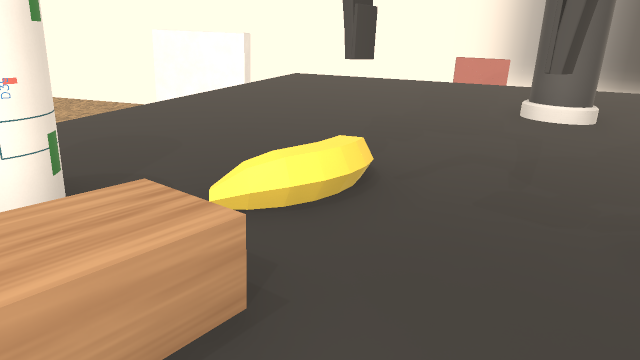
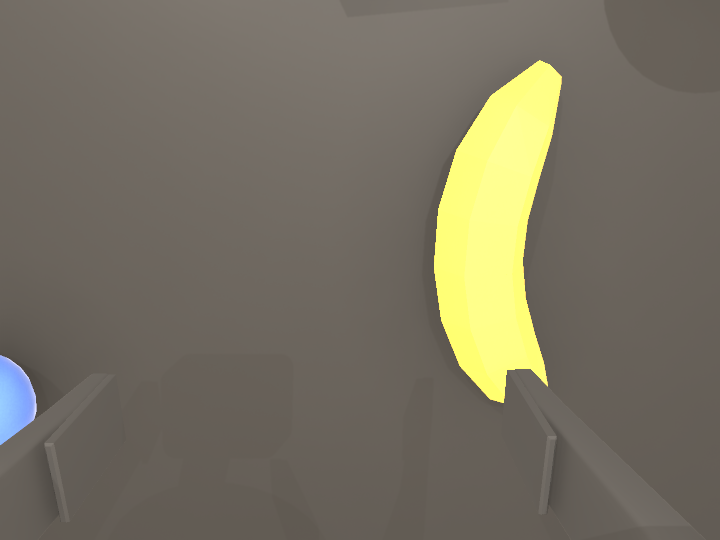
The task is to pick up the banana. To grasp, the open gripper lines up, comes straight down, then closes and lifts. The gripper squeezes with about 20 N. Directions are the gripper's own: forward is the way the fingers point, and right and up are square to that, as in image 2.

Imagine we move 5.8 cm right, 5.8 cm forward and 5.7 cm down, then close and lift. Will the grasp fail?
Yes.

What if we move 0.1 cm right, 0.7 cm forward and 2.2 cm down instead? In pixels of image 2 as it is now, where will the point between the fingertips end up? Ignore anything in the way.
(322, 461)

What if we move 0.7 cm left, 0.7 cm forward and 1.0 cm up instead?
(287, 356)

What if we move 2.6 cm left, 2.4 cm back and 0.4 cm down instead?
(180, 486)

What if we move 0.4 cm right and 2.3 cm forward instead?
(332, 361)
